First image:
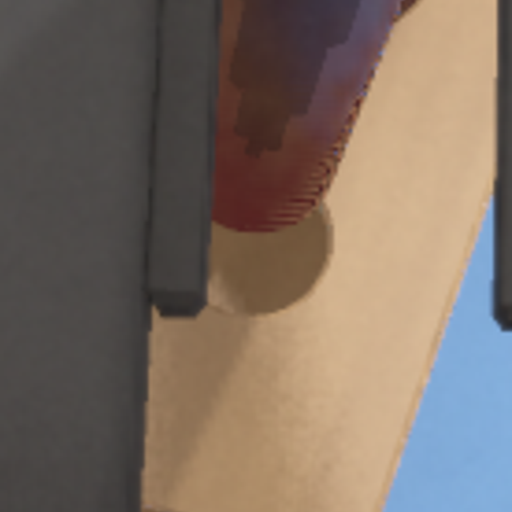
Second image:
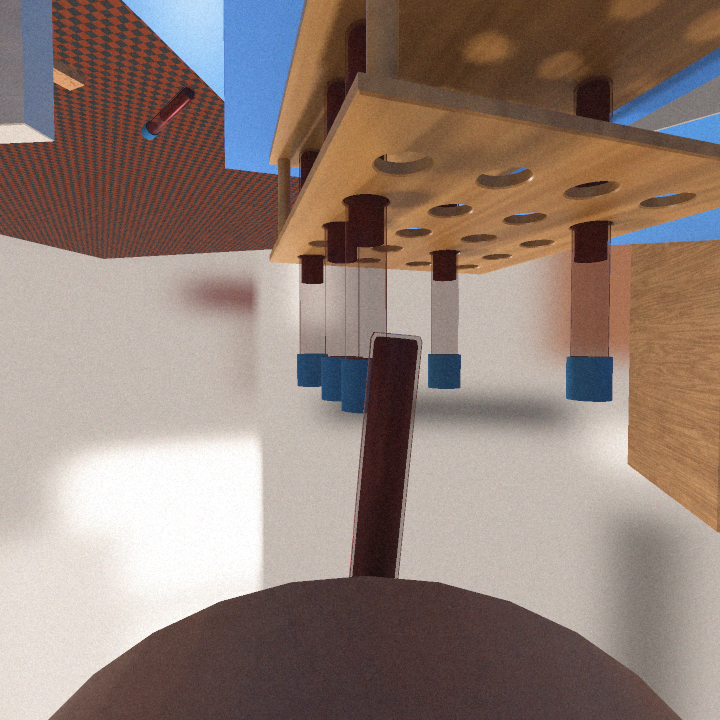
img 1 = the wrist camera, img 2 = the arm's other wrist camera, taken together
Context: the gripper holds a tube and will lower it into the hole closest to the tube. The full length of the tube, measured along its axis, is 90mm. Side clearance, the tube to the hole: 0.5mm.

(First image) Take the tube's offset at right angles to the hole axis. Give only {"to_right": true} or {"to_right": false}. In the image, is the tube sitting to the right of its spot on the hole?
{"to_right": true}

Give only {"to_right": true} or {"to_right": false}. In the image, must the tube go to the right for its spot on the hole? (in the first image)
{"to_right": false}

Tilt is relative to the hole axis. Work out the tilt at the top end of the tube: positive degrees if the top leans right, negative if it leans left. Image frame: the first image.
+5°

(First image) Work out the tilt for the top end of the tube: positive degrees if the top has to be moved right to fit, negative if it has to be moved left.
-5°

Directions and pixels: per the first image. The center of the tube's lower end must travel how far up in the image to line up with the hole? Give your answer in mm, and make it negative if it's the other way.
0

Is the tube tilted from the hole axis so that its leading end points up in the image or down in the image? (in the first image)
down

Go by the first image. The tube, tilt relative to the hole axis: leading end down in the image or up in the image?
down
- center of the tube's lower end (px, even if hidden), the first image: x=254, y=156
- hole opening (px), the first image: x=252, y=238
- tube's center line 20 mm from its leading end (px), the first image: x=277, y=66
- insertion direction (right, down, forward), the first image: [0.01, 0.33, 0.95]
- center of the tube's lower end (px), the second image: x=396, y=334
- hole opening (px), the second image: x=402, y=165
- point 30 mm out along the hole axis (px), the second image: x=402, y=322
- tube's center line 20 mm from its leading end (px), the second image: x=387, y=435
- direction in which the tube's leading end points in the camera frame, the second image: [0.09, -0.99, -0.08]
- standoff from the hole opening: 32 mm
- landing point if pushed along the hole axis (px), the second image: x=397, y=164
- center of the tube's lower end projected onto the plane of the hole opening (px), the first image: x=267, y=242

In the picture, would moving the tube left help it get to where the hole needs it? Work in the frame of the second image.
No

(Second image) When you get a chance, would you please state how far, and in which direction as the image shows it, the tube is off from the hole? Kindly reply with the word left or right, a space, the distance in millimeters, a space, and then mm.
left 1 mm
